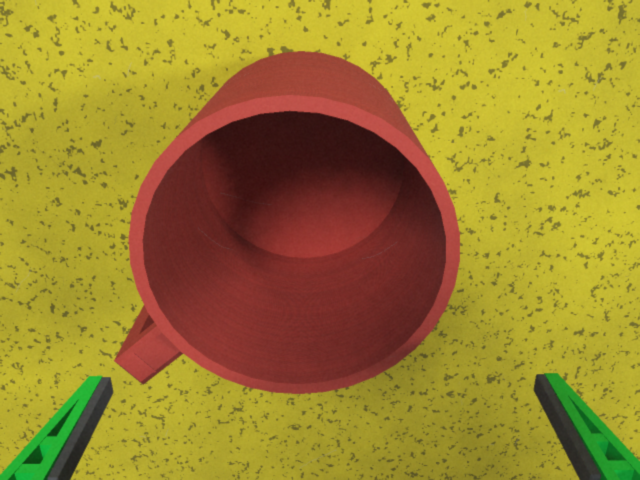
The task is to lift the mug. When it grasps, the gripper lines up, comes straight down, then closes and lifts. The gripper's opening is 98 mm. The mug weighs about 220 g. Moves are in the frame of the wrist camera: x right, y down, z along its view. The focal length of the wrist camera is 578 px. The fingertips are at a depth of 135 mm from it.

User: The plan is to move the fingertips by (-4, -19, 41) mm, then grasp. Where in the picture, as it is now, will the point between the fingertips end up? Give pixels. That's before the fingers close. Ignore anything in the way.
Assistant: (308, 287)

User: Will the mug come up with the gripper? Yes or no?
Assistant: Yes
